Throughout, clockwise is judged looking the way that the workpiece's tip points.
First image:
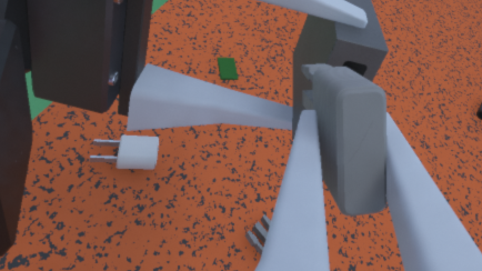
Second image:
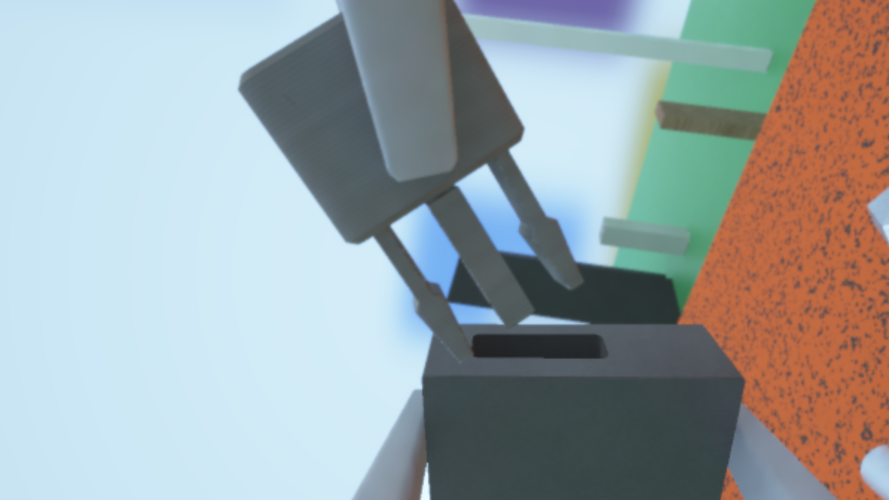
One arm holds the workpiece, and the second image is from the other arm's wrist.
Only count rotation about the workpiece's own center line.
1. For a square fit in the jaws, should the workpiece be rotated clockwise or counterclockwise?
clockwise
